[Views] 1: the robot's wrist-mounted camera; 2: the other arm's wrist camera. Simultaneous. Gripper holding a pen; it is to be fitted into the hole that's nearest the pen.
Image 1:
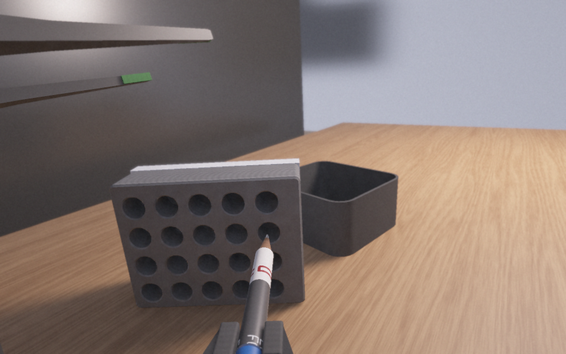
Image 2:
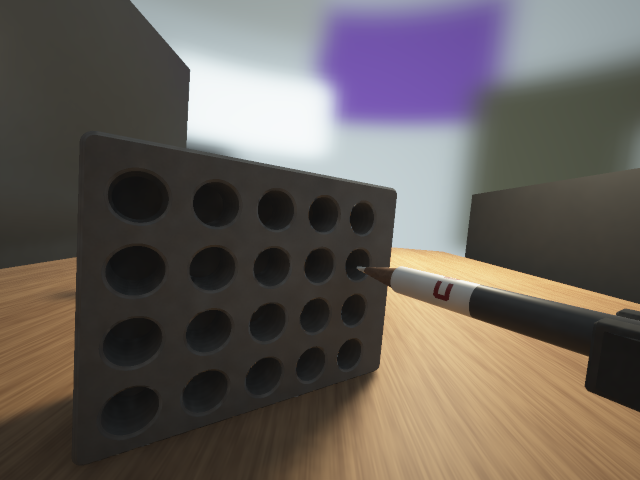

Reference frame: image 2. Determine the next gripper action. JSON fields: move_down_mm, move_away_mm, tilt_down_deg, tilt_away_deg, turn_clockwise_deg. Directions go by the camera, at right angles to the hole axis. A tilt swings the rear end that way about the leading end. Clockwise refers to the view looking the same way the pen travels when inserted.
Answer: {"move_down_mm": -1.4, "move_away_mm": 0.8, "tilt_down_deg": 0, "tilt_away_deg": 0, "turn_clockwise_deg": 0}
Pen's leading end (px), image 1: x=267, y=235
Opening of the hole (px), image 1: x=268, y=233
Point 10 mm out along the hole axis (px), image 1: x=267, y=240
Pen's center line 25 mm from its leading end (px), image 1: x=264, y=254
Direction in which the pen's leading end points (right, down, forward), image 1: [0.02, -0.30, 0.95]
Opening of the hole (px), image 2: x=359, y=265
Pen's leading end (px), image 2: x=357, y=267
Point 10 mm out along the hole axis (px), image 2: x=374, y=269
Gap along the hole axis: 0.2 mm
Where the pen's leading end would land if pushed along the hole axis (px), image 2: x=357, y=267
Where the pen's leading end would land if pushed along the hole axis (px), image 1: x=267, y=234
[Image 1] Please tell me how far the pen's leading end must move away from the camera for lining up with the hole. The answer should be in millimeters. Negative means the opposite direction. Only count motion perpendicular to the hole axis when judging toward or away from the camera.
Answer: -1.4
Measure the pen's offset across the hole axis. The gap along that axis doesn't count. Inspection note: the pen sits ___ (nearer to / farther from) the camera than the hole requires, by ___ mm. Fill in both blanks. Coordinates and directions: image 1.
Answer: Farther from, 1.4 mm
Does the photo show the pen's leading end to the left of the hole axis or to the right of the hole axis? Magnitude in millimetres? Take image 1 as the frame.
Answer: 0.8 mm left
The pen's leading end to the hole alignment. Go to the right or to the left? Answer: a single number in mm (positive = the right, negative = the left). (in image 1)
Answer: 0.8
